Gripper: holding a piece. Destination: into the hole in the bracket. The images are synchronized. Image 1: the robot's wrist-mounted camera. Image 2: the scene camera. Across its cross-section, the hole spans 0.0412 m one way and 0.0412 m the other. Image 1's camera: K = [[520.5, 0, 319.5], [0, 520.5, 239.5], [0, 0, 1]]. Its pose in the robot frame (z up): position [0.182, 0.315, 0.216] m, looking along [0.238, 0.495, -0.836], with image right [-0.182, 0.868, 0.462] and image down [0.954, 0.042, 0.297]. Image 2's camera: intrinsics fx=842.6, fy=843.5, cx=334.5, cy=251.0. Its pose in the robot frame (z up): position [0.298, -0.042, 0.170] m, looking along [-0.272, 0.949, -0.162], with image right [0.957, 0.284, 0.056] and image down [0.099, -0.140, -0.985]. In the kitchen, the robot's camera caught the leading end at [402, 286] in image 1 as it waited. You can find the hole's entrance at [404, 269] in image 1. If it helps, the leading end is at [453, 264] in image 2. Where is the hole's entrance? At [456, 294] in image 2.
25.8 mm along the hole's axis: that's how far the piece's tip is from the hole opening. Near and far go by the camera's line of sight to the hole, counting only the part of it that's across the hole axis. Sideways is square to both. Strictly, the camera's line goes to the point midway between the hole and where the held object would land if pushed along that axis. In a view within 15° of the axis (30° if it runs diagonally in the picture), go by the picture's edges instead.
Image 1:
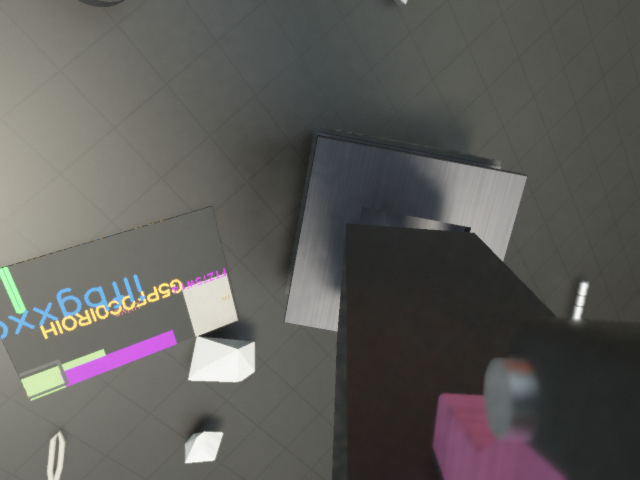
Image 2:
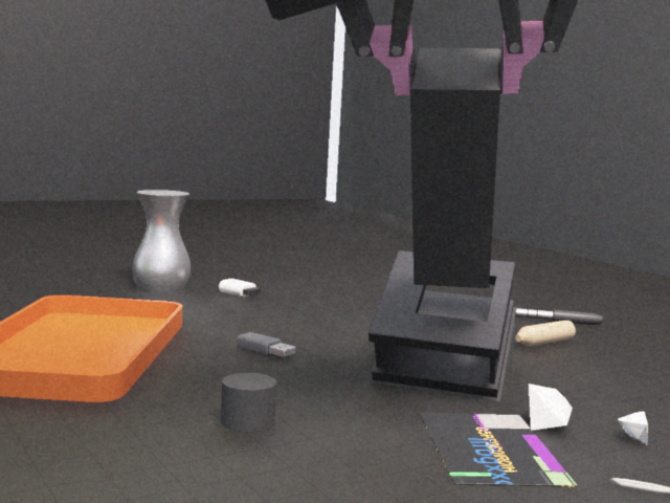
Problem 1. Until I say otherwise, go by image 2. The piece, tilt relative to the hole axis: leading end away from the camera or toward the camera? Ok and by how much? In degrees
1.9° away
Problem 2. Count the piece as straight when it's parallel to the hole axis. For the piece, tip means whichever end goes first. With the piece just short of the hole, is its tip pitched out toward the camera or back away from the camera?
Back away from the camera
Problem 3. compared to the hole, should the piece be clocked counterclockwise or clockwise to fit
clockwise
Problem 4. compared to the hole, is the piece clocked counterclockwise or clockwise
counterclockwise
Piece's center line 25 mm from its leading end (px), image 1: [412, 317]
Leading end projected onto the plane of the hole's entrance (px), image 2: [453, 299]
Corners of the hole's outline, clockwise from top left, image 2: [428, 268], [496, 276], [487, 321], [414, 313]
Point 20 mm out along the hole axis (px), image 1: [412, 287]
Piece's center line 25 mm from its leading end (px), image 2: [453, 228]
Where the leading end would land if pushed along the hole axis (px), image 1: [393, 264]
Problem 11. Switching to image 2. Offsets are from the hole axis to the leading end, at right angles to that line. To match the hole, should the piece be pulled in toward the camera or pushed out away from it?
Pushed out
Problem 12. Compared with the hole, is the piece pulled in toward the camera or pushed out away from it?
Pulled in
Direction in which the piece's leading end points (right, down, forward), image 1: [0.05, -0.26, 0.96]
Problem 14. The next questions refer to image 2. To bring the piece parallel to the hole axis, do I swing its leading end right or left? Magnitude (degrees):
1.1° right
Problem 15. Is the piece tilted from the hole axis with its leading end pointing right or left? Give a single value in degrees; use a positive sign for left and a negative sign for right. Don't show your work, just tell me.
+1.1
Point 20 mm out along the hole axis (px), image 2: [456, 267]
